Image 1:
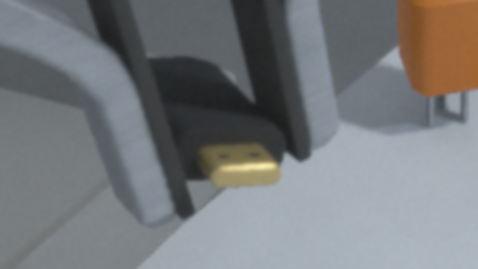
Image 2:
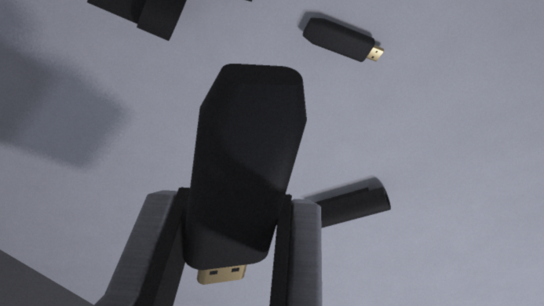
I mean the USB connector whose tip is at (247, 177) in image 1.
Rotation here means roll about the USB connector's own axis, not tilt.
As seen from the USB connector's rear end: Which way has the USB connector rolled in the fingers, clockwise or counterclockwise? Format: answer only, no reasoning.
counterclockwise

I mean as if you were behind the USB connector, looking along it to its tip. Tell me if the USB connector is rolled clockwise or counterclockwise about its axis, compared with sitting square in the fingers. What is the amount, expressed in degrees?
19.1° counterclockwise

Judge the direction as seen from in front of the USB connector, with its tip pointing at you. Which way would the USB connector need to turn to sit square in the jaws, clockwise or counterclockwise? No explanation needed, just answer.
counterclockwise

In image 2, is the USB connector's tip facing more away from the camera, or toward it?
away

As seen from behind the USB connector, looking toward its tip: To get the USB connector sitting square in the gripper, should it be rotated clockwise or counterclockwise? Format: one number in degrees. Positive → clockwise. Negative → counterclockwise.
19.1
